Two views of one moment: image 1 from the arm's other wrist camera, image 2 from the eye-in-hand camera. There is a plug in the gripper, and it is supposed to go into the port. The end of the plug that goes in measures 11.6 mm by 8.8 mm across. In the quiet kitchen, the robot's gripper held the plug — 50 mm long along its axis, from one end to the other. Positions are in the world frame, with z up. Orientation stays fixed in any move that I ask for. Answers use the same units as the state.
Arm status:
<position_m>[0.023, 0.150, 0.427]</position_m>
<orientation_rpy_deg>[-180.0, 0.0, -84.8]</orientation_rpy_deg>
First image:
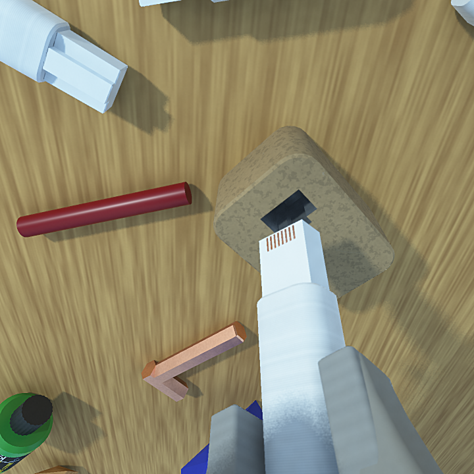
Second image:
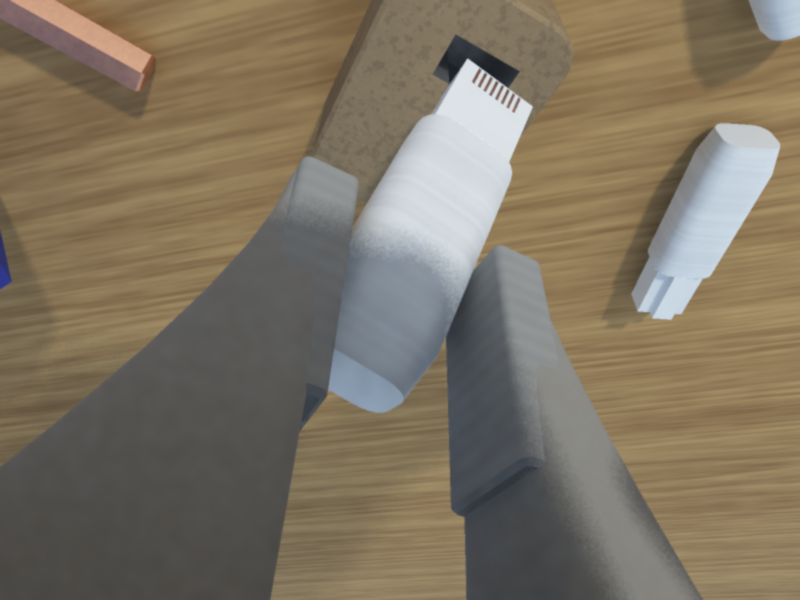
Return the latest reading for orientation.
[-180.0, 0.0, -84.8]
